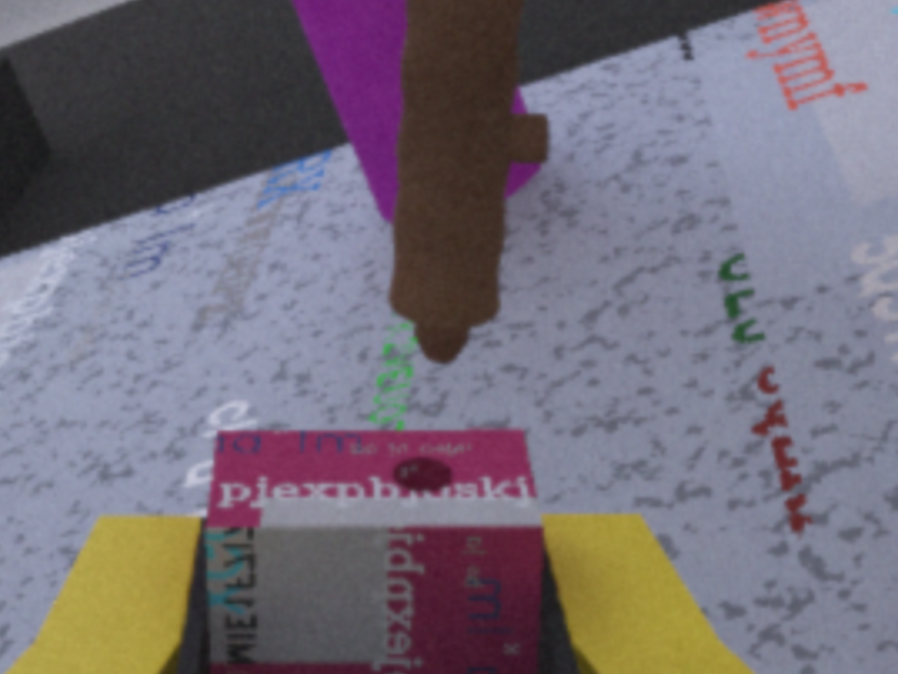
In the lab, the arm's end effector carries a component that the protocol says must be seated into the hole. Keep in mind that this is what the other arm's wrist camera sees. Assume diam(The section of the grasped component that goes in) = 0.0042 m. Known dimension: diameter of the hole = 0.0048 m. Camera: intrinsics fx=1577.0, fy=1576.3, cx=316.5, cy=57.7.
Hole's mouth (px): (422, 474)
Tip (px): (440, 354)
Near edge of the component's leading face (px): (440, 363)
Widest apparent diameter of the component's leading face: 34 px
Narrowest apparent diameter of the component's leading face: 18 px
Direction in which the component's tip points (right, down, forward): [-0.03, 0.93, 0.35]
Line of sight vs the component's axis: 58.8 degrees
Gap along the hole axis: 10.7 mm
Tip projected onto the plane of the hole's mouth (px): (437, 474)
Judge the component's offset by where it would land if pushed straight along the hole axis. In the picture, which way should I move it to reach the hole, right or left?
left
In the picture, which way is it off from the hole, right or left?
right
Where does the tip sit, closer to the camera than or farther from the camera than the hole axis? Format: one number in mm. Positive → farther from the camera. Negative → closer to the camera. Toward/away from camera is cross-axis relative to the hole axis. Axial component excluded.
0.1
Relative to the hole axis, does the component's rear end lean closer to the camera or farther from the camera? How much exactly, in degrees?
Closer, 0.6 degrees
